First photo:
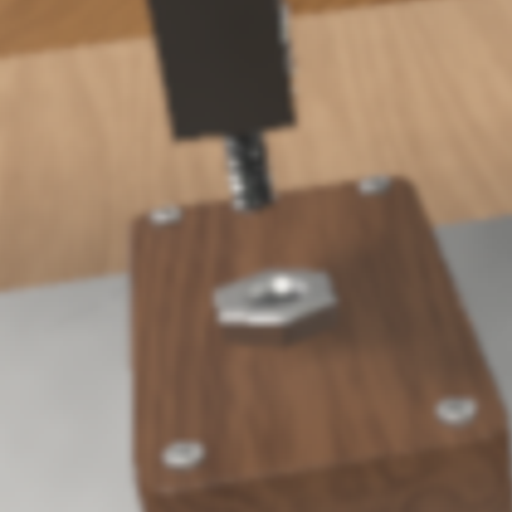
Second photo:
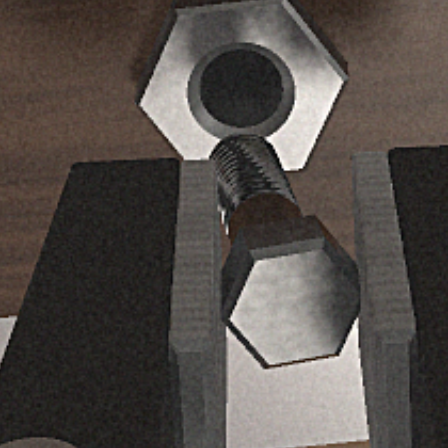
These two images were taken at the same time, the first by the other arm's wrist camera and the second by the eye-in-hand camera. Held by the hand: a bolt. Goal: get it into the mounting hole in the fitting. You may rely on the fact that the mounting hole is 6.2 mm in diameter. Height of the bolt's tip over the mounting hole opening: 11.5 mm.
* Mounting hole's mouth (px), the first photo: [275, 293]
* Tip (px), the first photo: [255, 203]
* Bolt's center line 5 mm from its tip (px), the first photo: [248, 165]
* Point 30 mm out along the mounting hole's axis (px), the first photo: [235, 48]
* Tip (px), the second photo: [242, 164]
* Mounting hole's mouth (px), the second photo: [241, 93]
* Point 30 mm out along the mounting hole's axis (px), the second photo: [241, 280]
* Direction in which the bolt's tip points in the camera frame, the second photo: [-0.13, -0.28, 0.95]
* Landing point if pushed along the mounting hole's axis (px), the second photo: [242, 101]
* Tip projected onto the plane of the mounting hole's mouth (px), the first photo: [269, 293]
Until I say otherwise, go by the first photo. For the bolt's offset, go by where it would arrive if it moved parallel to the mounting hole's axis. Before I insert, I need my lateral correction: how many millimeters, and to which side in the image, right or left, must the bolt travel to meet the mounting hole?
0.6 mm, right
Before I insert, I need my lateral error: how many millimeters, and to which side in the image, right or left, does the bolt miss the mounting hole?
0.6 mm, left
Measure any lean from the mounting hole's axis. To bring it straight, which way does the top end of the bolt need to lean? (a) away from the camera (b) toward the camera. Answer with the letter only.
a
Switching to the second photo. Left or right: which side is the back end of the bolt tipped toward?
Right
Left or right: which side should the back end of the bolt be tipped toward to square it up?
Left
